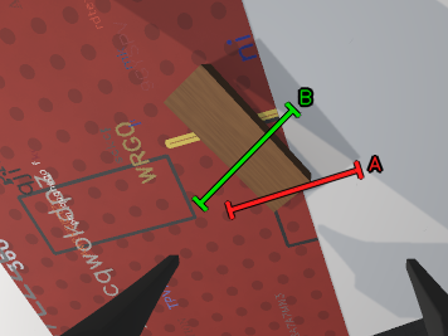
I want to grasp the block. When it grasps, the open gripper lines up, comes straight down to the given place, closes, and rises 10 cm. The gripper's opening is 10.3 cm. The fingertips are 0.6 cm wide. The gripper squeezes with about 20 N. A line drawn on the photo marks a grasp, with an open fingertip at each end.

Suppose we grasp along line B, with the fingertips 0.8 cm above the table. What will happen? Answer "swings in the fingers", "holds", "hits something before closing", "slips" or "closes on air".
holds
